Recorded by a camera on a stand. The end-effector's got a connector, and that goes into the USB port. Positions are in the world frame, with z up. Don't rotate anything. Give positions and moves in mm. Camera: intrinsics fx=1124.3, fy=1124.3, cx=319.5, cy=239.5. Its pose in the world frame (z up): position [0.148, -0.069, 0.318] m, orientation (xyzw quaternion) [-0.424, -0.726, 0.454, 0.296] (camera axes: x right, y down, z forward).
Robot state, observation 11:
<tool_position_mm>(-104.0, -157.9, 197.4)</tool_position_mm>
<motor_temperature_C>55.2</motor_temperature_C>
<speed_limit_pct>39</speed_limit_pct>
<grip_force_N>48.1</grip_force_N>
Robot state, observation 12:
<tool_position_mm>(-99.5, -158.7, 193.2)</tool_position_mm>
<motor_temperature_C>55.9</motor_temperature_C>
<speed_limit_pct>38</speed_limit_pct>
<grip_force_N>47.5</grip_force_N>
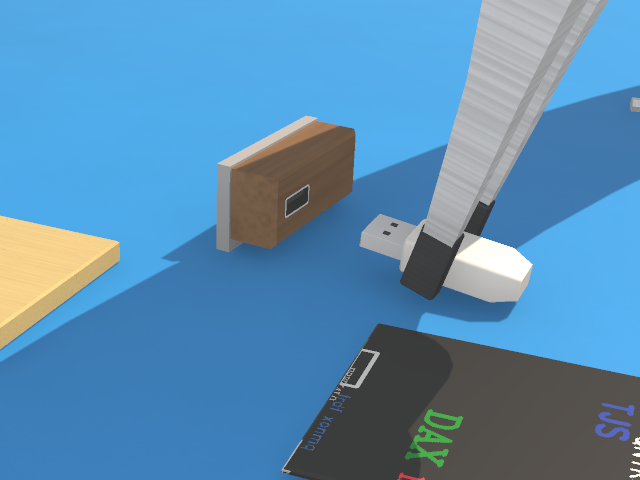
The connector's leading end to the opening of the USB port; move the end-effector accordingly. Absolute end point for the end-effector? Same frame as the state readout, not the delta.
(-102.4, -181.9, 194.9)

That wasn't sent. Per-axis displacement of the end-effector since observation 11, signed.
(4.5, -0.8, -4.2)

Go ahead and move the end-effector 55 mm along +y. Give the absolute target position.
(-99.5, -103.7, 193.2)
